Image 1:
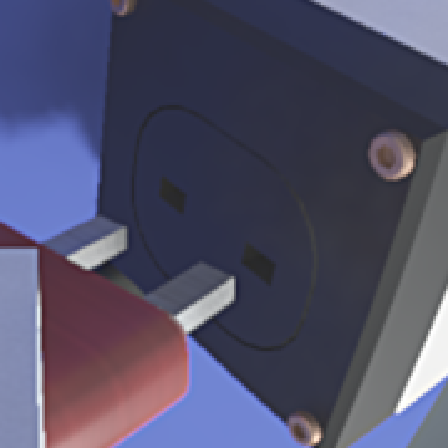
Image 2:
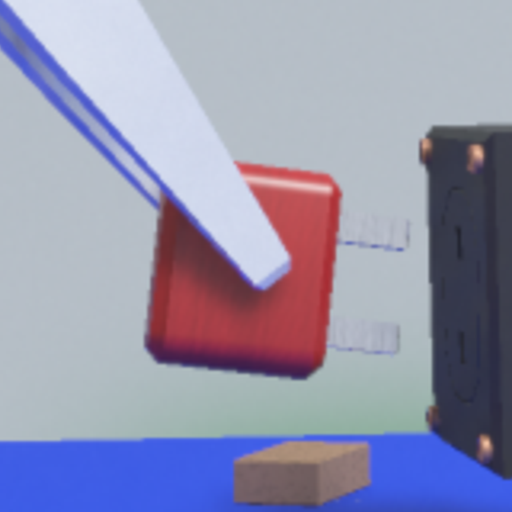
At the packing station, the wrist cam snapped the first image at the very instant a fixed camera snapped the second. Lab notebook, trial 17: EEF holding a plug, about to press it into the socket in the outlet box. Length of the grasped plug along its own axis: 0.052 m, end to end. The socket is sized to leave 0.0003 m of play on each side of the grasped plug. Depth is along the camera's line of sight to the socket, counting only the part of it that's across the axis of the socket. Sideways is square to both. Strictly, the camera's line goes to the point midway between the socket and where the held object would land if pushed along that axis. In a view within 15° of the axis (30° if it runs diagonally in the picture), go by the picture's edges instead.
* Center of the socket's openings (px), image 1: (213, 228)
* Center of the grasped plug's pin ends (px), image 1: (163, 254)
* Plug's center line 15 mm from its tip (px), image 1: (92, 294)
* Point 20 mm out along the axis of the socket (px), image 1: (113, 267)
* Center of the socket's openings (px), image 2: (460, 295)
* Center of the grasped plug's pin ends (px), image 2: (402, 287)
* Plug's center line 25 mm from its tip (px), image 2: (285, 273)
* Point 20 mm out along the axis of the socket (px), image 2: (367, 299)
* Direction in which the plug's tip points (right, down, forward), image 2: [0.97, 0.12, 0.20]
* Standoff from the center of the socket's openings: 12.2 mm
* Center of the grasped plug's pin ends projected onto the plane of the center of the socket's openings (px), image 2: (459, 284)
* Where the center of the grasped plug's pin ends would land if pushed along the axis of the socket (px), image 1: (222, 230)
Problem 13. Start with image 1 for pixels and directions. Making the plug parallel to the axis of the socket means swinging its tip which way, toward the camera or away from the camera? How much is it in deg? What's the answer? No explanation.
Toward, 7°
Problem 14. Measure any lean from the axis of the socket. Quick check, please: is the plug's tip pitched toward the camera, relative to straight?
No
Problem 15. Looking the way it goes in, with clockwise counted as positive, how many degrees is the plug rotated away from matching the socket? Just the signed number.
-10
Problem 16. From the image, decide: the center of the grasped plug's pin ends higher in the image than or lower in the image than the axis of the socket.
Lower
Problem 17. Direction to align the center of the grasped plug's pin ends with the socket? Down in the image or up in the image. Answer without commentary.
Up
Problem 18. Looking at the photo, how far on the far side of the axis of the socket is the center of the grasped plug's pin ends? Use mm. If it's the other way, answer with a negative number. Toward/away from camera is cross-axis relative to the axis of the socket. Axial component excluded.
-2.1
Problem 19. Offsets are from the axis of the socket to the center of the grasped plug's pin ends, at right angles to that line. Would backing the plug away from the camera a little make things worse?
No
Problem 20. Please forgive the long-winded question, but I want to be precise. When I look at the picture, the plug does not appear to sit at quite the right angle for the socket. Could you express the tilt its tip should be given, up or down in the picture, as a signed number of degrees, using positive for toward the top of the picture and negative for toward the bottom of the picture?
-7°
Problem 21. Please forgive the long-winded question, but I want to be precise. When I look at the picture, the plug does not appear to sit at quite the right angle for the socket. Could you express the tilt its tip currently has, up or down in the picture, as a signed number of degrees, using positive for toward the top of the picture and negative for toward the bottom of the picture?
+7°
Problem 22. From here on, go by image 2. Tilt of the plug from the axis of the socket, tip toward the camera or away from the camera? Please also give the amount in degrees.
Away, 1°
